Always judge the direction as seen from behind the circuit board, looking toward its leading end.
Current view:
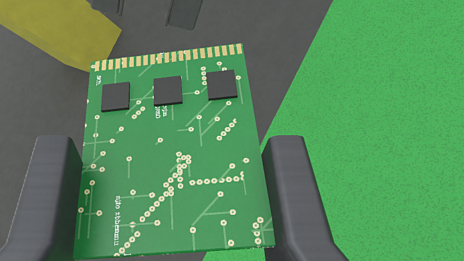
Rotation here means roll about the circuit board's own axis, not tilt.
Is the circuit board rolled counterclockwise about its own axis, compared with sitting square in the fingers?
Yes
